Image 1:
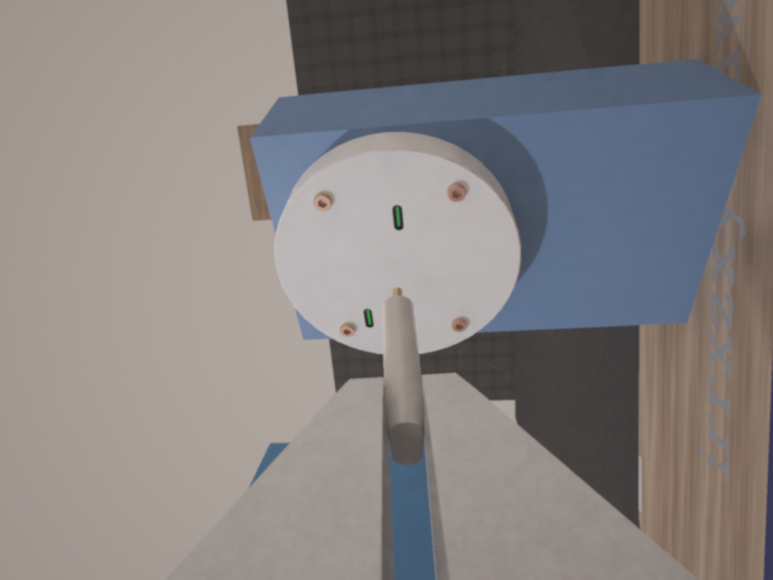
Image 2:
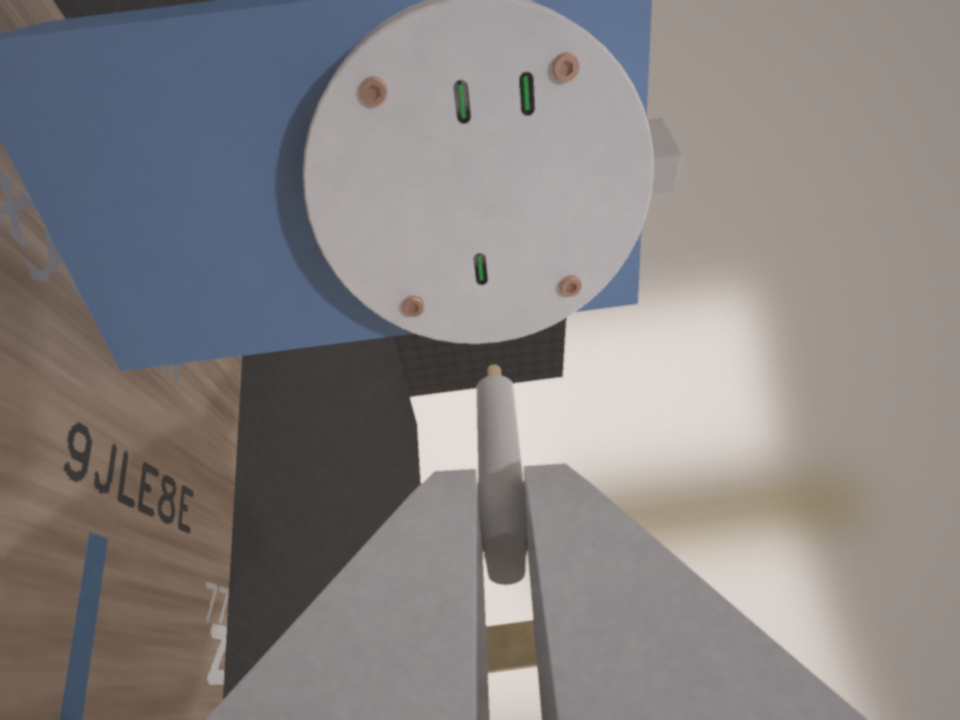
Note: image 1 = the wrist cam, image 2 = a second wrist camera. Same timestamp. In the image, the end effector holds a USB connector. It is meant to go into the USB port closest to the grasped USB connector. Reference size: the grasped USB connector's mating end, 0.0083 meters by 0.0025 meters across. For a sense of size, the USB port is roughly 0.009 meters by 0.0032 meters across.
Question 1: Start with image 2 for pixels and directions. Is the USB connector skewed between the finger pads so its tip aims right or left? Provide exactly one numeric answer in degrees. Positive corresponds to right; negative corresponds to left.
0

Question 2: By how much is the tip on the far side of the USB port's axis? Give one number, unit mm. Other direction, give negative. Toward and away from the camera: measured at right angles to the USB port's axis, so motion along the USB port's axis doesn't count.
+2.0

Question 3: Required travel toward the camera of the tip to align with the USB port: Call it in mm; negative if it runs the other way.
+2.0

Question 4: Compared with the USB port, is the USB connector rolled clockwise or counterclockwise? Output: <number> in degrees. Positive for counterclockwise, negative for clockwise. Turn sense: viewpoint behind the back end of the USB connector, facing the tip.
-2

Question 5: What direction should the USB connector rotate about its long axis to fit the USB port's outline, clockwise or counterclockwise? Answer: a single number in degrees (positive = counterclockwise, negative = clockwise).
+2

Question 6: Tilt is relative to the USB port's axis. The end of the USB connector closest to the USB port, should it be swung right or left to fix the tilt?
It should be swung left.

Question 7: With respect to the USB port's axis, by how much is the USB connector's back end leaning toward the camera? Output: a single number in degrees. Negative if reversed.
-1

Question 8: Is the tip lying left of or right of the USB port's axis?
left
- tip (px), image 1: (397, 301)
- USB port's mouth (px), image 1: (398, 217)
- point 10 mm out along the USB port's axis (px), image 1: (397, 234)
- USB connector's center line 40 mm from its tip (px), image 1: (406, 440)
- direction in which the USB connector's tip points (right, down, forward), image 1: [-0.02, -0.58, 0.81]
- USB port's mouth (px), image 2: (480, 269)
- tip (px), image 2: (494, 381)
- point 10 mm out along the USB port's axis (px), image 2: (484, 288)
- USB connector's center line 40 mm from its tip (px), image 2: (505, 555)
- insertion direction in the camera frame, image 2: [-0.08, -0.56, 0.83]
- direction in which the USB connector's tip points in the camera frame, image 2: [-0.02, -0.58, 0.81]
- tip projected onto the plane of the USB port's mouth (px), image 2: (476, 277)
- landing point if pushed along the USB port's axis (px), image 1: (401, 211)
